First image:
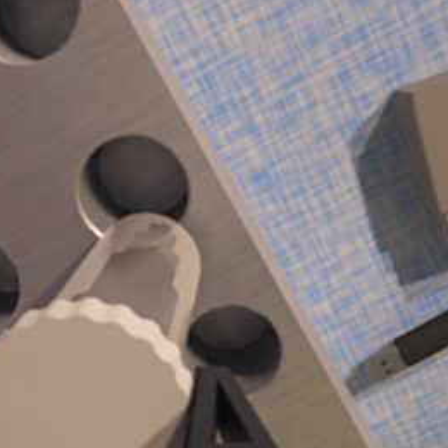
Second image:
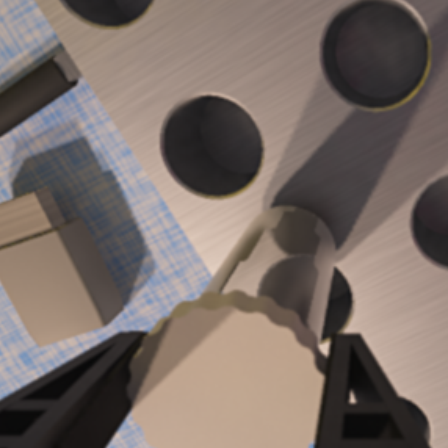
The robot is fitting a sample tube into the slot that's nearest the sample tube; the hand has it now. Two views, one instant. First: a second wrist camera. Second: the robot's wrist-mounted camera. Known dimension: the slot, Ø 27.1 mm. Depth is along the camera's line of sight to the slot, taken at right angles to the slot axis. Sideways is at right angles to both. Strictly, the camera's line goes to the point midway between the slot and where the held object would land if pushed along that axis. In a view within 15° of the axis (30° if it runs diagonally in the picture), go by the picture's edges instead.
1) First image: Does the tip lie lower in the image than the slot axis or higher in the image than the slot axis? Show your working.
Tip at (148, 263), slot at (133, 192)
Gap along the axis ≈ 5.6 mm
Pushed straight in, it lands at (150, 257)
Its miss has a component of 65.4 px down in the image
Scale that way ≈ 3.93 px/mm
Offset = 65.4 / 3.93 = 16.6 mm
=> lower
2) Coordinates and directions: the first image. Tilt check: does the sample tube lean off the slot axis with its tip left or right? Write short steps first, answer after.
Tip at (148, 263)
50 mm back along its center line: (114, 340)
If it were straight, that would be at (125, 341)
The difference has a component of 11.3 px left
At about 5.5 px/mm, that's 11.3 / 5.5 = 2.1 mm
Its rear end leans asin(2.1 / 50) = 2° that way, so its tip points right
=> right
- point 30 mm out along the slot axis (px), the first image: (118, 220)
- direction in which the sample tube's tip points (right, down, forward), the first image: [0.00, -0.34, 0.94]
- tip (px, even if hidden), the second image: (288, 251)
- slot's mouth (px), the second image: (306, 301)
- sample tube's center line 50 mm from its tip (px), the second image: (258, 324)
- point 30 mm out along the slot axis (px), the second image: (288, 344)
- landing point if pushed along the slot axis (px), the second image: (292, 245)
